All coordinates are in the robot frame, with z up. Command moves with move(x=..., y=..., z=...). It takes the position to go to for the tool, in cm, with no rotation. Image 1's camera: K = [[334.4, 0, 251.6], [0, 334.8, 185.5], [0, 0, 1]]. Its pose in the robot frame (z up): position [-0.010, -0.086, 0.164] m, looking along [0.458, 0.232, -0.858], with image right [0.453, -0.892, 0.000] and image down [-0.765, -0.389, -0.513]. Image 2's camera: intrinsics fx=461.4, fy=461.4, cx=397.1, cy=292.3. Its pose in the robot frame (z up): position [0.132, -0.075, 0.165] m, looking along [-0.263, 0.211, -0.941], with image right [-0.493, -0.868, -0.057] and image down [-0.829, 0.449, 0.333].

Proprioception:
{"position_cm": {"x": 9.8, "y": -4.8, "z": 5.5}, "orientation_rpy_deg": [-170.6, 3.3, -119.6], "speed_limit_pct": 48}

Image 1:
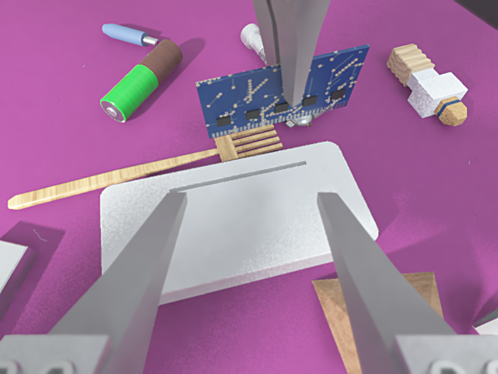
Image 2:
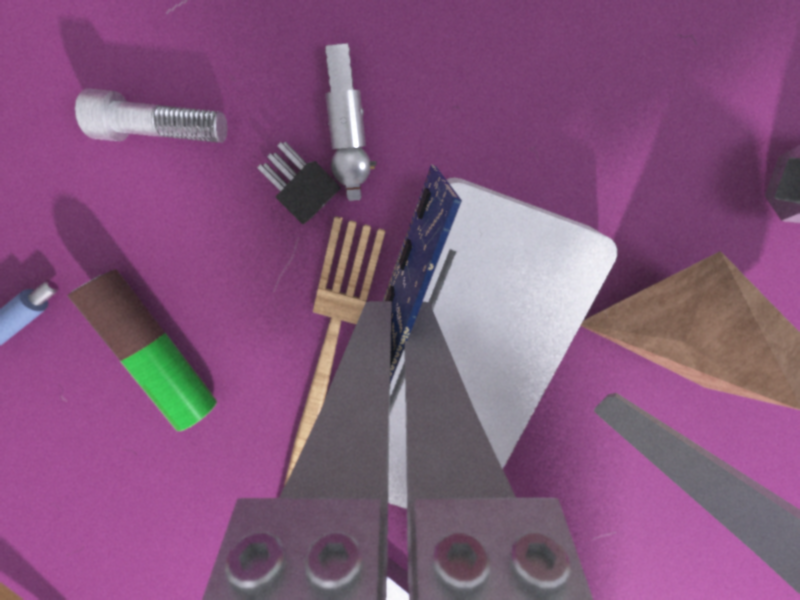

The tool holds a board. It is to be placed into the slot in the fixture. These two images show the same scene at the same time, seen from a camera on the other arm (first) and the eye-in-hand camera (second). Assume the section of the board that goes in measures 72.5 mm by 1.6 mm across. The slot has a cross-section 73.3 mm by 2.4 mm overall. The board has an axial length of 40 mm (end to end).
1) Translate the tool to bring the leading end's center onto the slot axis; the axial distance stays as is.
move(x=7.0, y=-4.0, z=5.5)

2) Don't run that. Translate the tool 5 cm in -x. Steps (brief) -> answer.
Now at {"x": 9.8, "y": -4.8, "z": 5.5}
Move by {"x": -5.0, "y": 0.0, "z": 0.0}
x: 9.8 - 5.0 = 4.8
y: -4.8 + 0.0 = -4.8
z: 5.5 + 0.0 = 5.5
Answer: move(x=4.8, y=-4.8, z=5.5)
